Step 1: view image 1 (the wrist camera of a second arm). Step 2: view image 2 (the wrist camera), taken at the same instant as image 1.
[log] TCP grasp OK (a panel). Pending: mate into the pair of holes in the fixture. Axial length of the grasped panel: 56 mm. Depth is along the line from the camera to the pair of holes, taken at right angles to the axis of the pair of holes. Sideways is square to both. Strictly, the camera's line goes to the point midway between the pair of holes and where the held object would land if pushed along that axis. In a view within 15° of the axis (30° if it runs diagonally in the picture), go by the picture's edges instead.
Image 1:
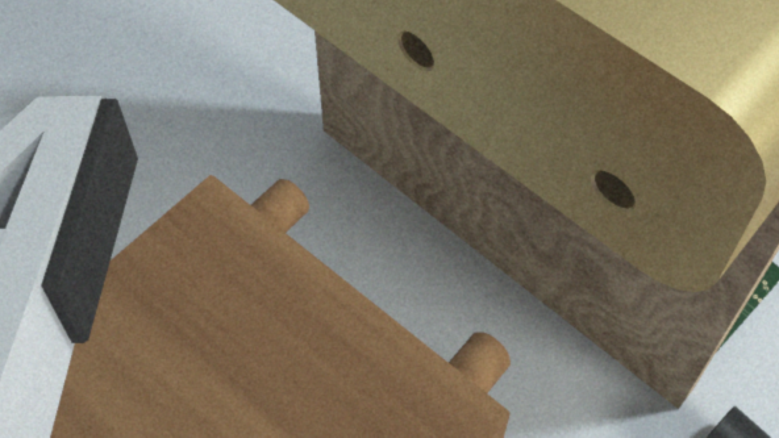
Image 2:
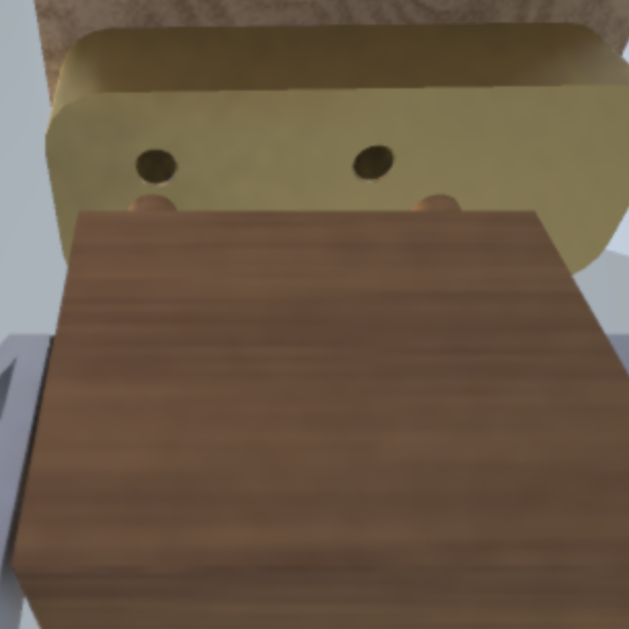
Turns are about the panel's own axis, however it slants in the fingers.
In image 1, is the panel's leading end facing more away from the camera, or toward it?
Away

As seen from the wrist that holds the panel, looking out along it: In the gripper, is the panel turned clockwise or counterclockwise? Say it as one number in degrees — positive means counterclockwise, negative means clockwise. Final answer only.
0

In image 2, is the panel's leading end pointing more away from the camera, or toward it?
Away

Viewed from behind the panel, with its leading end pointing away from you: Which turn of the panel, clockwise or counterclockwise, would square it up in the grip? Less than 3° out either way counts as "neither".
neither
